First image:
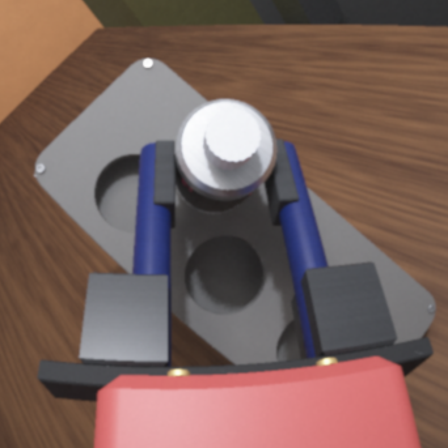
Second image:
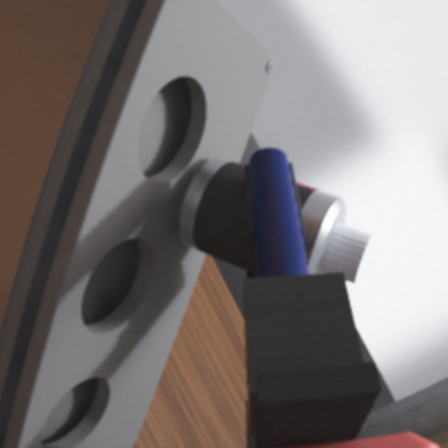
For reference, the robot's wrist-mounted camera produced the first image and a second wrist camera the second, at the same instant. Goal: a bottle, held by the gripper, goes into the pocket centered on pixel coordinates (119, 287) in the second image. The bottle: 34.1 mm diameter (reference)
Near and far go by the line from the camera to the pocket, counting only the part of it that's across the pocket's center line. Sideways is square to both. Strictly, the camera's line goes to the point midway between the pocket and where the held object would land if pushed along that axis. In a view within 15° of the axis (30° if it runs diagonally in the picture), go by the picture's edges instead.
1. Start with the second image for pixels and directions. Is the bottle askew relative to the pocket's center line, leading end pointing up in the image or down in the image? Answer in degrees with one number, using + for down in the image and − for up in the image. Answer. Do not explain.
2.2
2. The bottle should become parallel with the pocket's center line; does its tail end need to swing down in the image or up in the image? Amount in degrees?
2.2° down
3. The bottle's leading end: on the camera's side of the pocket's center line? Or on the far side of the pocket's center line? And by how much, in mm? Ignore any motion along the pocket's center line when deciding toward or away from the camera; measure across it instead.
20.0 mm to the far side
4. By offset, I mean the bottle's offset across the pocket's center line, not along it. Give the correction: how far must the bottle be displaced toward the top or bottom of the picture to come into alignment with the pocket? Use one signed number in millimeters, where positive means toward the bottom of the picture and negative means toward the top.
+39.2 mm
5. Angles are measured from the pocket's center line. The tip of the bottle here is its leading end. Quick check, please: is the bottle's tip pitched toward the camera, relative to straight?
Yes
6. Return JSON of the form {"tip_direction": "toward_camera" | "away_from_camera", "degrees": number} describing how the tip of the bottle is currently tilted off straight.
{"tip_direction": "toward_camera", "degrees": 2.0}
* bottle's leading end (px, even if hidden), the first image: (212, 175)
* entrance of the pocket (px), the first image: (225, 275)
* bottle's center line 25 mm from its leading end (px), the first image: (219, 162)
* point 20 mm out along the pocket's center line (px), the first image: (232, 278)
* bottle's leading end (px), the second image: (201, 200)
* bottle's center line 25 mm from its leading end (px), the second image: (263, 223)
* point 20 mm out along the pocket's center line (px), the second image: (168, 315)
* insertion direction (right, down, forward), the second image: [-0.84, -0.28, 0.47]
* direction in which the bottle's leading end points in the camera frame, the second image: [-0.86, -0.27, 0.43]
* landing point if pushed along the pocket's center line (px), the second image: (196, 198)
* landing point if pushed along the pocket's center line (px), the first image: (212, 176)
